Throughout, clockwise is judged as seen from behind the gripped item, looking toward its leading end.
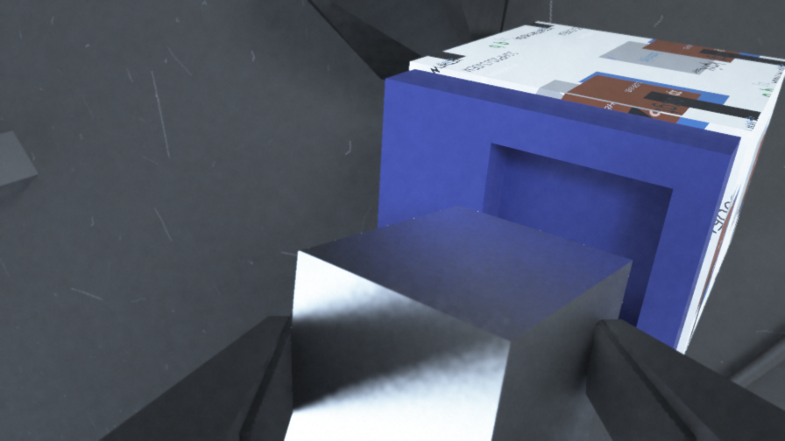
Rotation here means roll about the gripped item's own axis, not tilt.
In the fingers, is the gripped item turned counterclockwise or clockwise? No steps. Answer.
Clockwise

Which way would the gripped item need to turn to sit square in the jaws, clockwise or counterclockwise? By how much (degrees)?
Counterclockwise, 9°
